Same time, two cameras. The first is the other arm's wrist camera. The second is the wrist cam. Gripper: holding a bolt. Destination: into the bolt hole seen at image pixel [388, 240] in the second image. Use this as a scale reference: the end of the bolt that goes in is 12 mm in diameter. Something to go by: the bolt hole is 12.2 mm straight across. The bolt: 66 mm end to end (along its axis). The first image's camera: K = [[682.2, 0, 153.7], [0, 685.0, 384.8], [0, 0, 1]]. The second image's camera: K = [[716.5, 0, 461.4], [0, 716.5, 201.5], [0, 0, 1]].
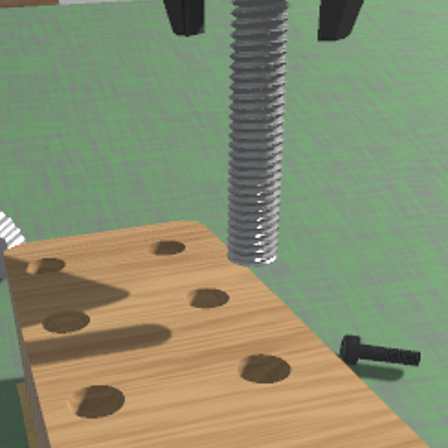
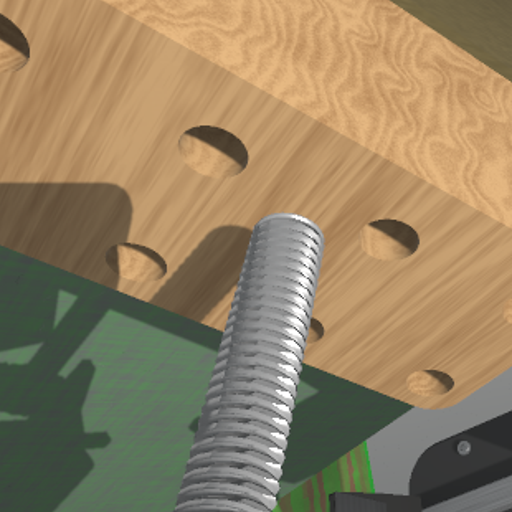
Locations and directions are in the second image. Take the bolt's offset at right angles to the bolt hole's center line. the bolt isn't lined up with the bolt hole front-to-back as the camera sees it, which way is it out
forward, toward the camera
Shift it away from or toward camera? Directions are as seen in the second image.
Away
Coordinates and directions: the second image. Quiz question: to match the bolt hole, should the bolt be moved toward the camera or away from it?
Away from it
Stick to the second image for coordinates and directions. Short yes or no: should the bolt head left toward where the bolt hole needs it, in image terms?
No
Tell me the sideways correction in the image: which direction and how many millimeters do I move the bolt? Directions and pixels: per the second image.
Right, 18 mm
